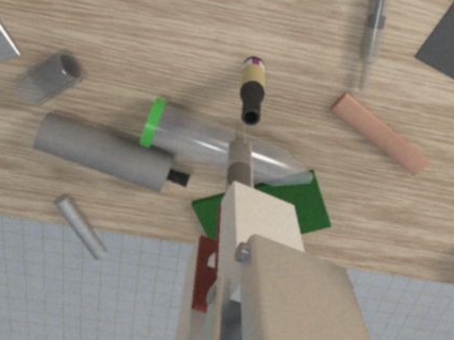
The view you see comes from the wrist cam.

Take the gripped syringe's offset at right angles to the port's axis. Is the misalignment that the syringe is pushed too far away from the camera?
Yes

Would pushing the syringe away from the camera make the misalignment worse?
Yes

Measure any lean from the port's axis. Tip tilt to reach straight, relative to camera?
2° toward the camera.

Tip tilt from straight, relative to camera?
2° away from the camera.

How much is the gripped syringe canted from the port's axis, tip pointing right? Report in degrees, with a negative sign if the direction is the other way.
-2

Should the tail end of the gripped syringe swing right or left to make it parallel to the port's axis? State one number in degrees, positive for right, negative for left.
-2

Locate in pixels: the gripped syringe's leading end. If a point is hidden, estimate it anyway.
[239, 126]

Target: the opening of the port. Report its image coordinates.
[251, 117]

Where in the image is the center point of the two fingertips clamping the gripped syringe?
[239, 231]

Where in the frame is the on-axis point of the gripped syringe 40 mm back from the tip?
[239, 171]

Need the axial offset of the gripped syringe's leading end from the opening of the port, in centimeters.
0.14 cm

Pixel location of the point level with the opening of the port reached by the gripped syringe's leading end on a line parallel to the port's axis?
[239, 125]

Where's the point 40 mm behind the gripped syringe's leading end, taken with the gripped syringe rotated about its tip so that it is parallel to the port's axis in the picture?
[235, 173]

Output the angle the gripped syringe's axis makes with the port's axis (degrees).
3 deg
